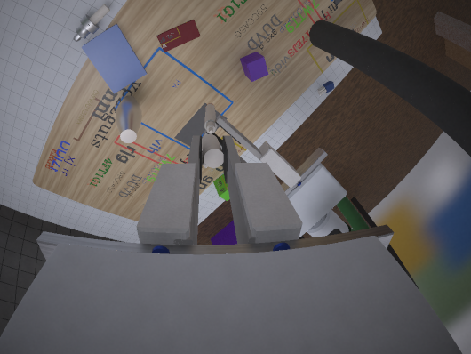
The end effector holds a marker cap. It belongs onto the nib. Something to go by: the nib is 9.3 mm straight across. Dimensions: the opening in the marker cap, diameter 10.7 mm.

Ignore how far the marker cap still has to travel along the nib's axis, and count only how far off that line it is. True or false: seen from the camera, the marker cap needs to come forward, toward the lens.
True
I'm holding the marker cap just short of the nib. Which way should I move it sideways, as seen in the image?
Right.
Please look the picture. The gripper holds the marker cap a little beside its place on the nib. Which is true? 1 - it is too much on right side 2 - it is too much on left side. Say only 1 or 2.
2
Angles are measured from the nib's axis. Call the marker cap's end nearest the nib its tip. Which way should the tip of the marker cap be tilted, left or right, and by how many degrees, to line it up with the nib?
Right, 5 degrees
